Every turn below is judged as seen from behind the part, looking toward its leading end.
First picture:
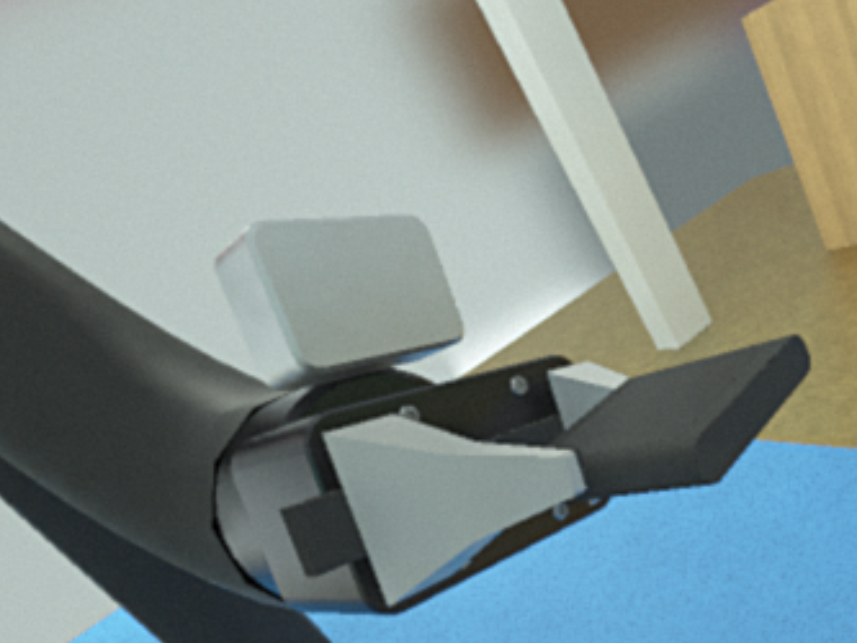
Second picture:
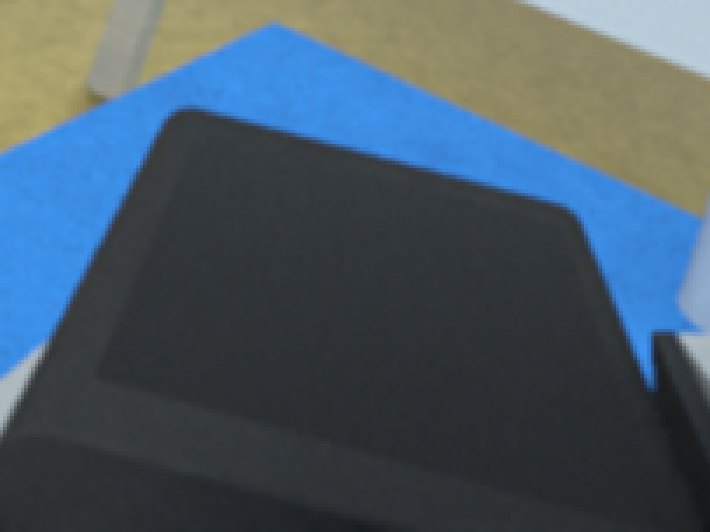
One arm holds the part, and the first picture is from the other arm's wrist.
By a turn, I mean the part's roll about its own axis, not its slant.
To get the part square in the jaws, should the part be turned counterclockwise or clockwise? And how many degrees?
counterclockwise, 15°
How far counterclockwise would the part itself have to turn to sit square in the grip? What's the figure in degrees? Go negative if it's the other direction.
15
